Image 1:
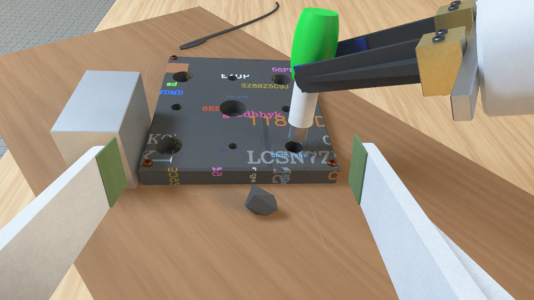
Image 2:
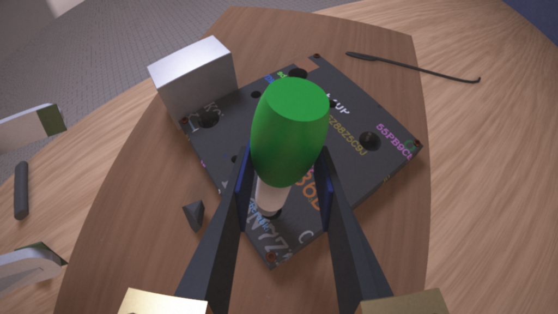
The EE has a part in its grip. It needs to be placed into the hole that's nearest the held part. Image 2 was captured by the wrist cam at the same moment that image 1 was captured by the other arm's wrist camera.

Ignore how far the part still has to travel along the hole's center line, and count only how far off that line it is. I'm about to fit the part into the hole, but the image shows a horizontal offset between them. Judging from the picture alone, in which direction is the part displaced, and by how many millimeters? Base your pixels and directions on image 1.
Right, 1.1 mm.

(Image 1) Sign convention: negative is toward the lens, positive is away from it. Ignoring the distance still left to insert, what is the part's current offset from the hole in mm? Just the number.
-2.1

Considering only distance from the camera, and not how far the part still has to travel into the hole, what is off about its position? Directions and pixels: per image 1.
It is too close to the camera

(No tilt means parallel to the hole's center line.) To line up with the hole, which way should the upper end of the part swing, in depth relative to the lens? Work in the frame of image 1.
Toward the lens
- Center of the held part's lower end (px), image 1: (297, 138)
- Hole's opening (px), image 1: (294, 146)
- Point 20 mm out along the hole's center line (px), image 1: (298, 126)
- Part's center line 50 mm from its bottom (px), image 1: (309, 72)
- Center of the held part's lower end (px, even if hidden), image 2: (267, 206)
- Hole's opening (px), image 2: (271, 209)
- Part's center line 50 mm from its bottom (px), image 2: (280, 161)
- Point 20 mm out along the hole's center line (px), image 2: (269, 198)
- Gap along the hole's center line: 10.7 mm
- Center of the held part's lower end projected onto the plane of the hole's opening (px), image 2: (268, 212)
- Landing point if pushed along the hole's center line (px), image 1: (295, 148)

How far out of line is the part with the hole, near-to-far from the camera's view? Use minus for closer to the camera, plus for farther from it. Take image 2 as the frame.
-1.4 mm

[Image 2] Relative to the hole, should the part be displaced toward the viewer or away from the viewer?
Away from the viewer
